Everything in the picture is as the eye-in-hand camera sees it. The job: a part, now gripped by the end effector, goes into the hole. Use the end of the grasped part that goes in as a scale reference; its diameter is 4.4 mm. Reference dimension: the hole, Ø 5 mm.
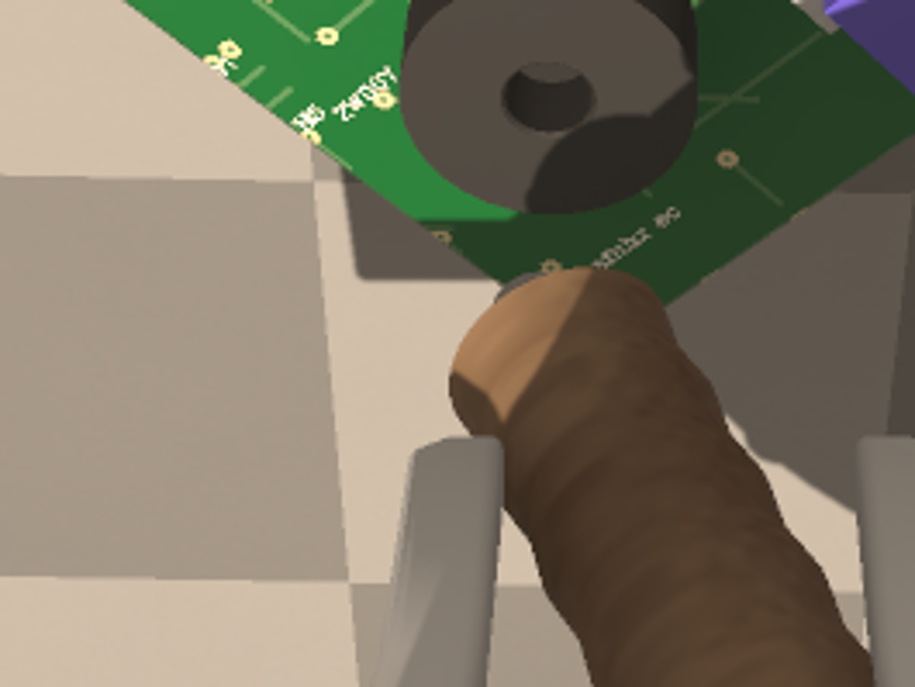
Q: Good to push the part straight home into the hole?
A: Not yet. Tilt the part's tail end 22 deg to the left and 3 deg further from the camera, pivoting on its tip. Move the part 1 mm nearer to the camera. Then push it straight in.
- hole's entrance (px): [548, 100]
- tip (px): [528, 303]
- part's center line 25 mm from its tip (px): [707, 627]
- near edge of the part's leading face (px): [529, 271]
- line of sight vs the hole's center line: 38 deg
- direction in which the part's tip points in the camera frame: [-0.37, -0.65, 0.66]
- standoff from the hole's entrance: 16 mm
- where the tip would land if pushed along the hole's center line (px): [539, 112]
